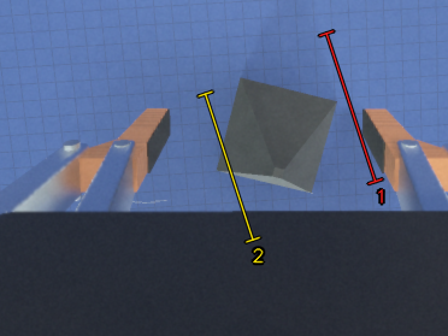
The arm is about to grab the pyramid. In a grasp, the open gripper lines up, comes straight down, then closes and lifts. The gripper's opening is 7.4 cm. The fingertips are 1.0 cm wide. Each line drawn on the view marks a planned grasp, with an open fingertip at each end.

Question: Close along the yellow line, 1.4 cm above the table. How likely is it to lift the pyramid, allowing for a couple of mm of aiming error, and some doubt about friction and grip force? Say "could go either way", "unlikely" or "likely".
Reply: unlikely
